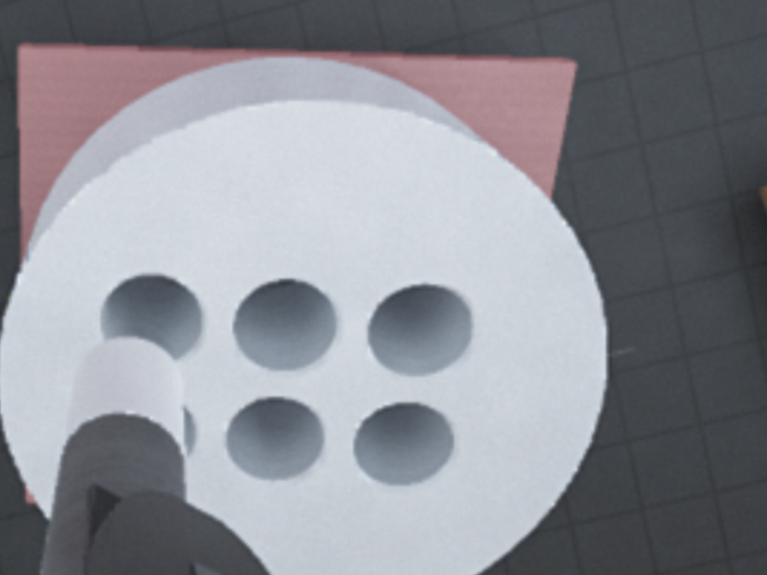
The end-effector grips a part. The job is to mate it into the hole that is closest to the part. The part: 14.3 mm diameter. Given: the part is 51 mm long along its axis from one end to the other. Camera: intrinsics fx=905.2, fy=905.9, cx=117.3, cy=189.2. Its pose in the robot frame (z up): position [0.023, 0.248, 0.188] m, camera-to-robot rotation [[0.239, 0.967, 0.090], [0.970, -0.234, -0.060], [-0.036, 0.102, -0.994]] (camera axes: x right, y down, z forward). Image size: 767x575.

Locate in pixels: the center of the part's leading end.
(127, 384)
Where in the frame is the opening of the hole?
(151, 323)
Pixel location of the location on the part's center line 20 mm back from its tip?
(121, 480)
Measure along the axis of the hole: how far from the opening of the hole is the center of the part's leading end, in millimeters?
25.8 mm
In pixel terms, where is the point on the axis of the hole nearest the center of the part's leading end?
(149, 414)
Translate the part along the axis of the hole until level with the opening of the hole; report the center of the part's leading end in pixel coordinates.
(132, 296)
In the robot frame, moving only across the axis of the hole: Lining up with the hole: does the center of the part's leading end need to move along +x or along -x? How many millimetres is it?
+x, 5.1 mm
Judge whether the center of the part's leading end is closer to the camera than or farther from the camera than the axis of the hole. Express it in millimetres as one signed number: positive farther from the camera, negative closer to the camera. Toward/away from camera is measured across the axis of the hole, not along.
-4.6
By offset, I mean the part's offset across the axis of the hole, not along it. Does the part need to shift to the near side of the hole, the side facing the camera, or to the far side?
far
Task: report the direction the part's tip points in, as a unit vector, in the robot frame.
[-0.23, 0.07, -0.97]
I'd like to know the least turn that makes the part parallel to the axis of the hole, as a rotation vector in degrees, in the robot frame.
[0, 0, 0]
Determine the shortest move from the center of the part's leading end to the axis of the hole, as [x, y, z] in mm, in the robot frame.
[5.1, 1.8, -1.1]
